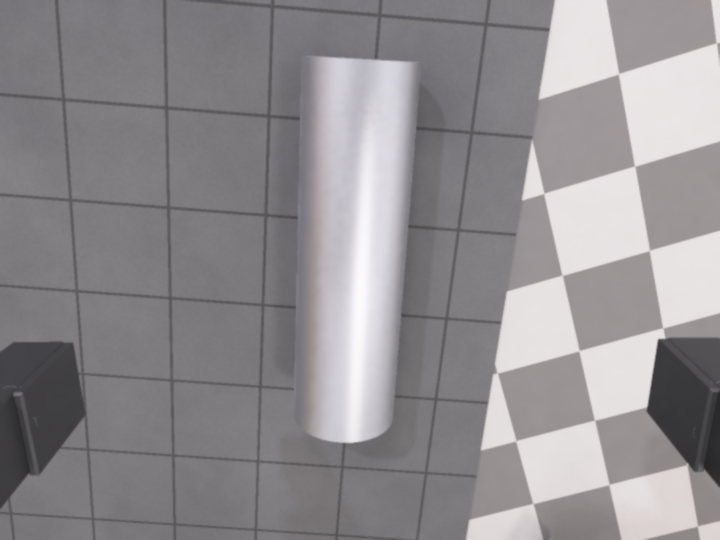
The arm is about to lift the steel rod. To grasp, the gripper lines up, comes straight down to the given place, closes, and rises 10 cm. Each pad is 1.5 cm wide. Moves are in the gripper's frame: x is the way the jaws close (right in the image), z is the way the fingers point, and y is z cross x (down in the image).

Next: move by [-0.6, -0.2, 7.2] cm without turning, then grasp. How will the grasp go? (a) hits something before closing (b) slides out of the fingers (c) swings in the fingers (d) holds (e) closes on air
d

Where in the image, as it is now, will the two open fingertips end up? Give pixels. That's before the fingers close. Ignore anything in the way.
[163, 250] and [523, 247]

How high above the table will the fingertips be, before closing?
1.0 cm
